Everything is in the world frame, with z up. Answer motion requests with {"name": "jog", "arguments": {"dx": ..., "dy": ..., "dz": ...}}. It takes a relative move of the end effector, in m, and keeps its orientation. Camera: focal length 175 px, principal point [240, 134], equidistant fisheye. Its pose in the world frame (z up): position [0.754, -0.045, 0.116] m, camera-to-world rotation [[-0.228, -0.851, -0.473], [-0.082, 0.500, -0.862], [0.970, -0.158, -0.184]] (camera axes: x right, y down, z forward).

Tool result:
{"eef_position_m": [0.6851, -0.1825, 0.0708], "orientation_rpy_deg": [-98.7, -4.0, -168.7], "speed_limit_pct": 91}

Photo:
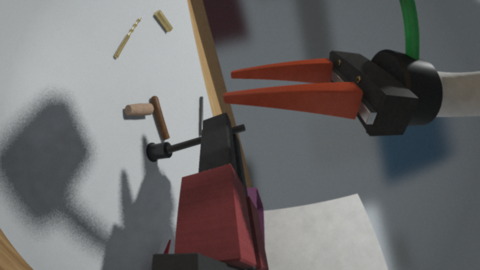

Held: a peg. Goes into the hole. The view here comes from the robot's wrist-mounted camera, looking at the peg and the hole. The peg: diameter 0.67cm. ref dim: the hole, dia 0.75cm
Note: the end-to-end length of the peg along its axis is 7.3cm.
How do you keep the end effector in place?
{"name": "jog", "arguments": {"dx": 0.0000, "dy": 0.0000, "dz": 0.0000}}
